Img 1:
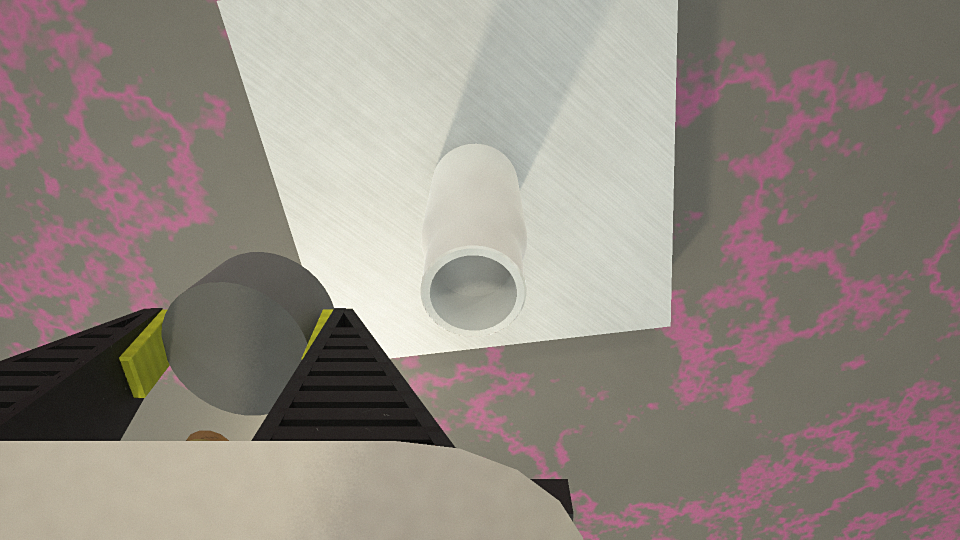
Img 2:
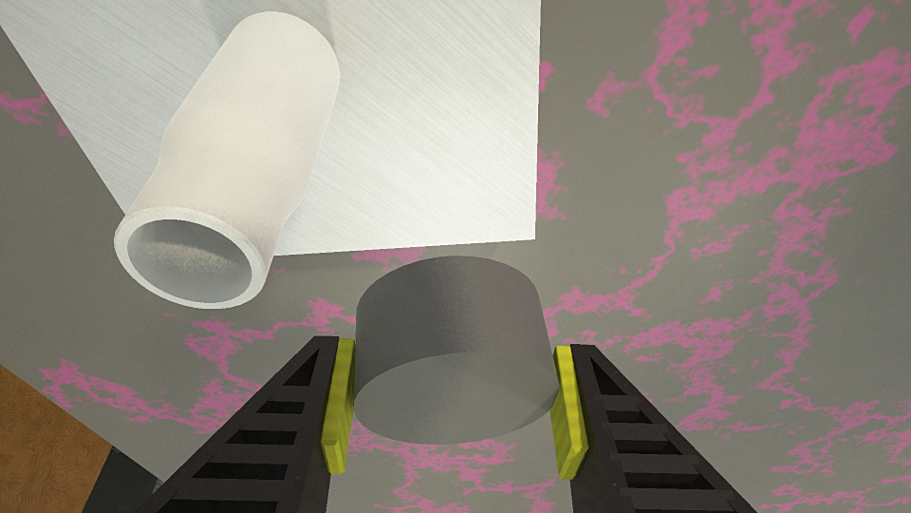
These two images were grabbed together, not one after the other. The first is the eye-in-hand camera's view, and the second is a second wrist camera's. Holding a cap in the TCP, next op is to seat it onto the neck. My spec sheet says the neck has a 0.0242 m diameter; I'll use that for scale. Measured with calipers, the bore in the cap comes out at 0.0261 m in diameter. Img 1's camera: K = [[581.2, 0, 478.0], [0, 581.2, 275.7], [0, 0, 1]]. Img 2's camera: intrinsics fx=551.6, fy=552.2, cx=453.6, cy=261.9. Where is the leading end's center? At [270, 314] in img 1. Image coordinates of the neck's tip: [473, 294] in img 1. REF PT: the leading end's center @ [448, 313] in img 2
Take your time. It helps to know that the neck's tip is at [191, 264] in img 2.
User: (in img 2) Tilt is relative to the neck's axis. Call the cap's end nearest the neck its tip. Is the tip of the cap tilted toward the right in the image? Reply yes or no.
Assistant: no
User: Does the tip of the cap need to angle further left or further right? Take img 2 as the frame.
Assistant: Further right
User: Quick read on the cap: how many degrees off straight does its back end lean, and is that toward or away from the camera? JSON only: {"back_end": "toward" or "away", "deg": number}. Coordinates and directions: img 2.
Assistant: {"back_end": "away", "deg": 4}
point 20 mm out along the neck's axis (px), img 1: [472, 345]
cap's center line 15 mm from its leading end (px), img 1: [237, 350]
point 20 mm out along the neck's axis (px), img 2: [143, 364]
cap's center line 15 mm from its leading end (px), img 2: [457, 400]
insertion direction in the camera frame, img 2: [0.00, -0.71, 0.71]
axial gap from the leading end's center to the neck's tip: 9 mm
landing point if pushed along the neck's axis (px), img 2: [448, 273]
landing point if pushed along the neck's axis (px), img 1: [282, 294]
